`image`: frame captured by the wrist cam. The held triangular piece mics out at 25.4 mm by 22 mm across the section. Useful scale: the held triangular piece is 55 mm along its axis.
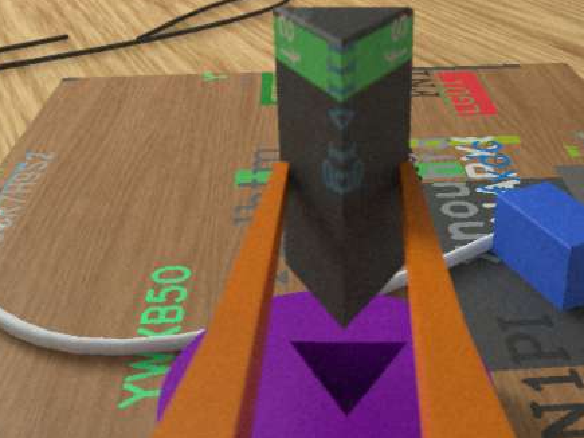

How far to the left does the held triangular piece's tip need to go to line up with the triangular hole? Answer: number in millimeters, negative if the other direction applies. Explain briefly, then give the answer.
Tip at (345, 286), triangular hole at (348, 364)
Gap along the axis ≈ 19.2 mm
Pushed straight in, it lands at (345, 362)
Its miss has a component of 2.4 px to the left
Scale that way ≈ 4.76 px/mm
Offset = 2.4 / 4.76 = 0.5 mm
Answer: -0.5

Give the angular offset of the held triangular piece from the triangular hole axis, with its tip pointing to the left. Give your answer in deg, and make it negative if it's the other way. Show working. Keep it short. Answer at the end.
Tip at (345, 286)
50 mm back along its center line: (342, 46)
If it were straight, that would be at (342, 46)
The difference has a component of 0.0 px to the right
At about 5.78 px/mm, that's 0.0 / 5.78 = 0.0 mm
Its top leans asin(0.0 / 50) = 0° that way
Answer: 0

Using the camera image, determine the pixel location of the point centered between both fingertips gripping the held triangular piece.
(344, 170)

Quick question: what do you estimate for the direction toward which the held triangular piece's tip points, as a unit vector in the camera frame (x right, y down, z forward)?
[0.00, 0.90, 0.43]
